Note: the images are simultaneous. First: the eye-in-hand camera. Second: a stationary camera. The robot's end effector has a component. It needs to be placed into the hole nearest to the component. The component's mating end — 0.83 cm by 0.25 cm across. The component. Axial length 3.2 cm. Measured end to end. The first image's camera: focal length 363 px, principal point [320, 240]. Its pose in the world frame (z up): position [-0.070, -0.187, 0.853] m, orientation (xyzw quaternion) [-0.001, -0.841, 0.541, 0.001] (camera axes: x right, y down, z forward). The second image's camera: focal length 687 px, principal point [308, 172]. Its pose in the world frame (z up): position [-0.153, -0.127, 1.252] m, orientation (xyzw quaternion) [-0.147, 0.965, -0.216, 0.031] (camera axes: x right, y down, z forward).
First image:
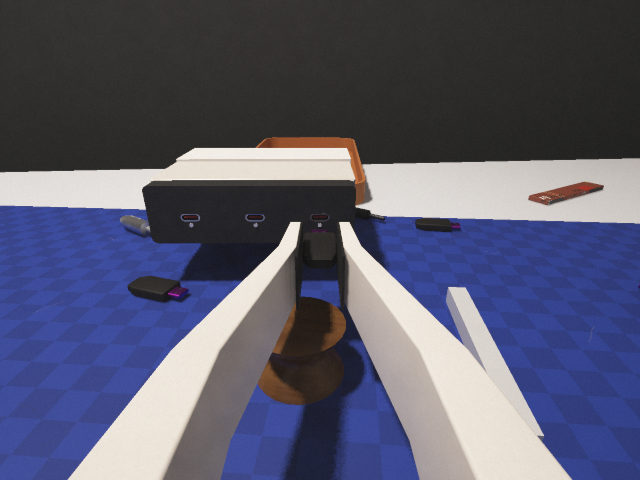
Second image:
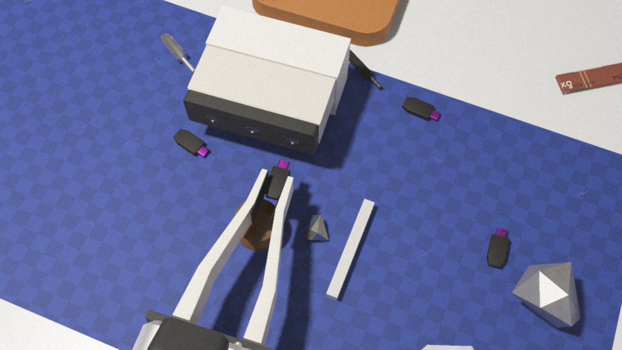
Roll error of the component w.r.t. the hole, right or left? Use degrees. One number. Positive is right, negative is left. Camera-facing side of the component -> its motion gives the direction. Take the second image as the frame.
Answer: 0
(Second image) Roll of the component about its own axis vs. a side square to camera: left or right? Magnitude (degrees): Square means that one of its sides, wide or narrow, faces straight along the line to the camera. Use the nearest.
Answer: Hard to tell from this view: probably between 31° left and 12° right. A closer look or another angle would help.
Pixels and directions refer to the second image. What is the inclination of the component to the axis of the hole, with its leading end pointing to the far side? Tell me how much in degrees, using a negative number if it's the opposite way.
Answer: 0
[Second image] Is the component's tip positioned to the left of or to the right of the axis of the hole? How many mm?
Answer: left, 0.1 mm
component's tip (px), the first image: [319, 231]
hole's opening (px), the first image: [319, 217]
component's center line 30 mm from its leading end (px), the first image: [320, 262]
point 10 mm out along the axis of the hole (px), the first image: [319, 224]
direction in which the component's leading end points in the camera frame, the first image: [-0.01, -0.41, 0.91]
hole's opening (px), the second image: [292, 140]
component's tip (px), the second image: [284, 161]
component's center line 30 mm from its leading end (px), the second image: [272, 196]
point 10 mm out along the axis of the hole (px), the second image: [288, 151]
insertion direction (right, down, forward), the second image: [0.30, -0.86, 0.41]
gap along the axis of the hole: 18.5 mm
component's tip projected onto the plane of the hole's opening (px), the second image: [292, 140]
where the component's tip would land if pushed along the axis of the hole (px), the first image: [319, 217]
